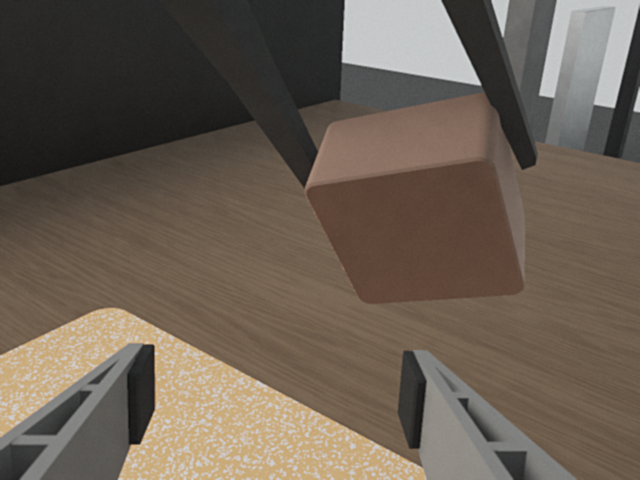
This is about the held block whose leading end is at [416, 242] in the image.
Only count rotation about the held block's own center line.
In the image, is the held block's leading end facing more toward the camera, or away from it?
Toward
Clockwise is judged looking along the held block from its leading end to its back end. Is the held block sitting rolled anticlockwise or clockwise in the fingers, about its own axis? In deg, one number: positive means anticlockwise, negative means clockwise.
-15
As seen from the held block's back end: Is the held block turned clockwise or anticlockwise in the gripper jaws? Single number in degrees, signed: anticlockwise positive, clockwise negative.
15
